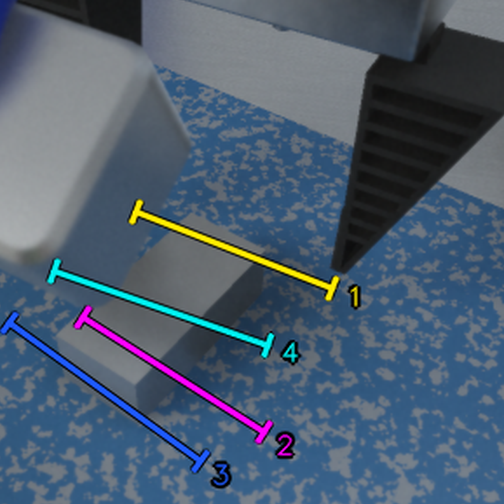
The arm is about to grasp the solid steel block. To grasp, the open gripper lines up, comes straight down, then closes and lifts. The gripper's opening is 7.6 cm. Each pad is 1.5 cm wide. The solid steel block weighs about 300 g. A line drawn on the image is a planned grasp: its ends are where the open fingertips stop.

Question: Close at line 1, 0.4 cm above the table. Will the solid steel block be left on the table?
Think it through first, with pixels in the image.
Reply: Open fingertips: (136, 211) and (332, 288)
Way in: clear.
The fingers overlap it by 1.7 cm from their tips.
They only catch its edge, so the first finger pushes it aside.
Answer: Yes.
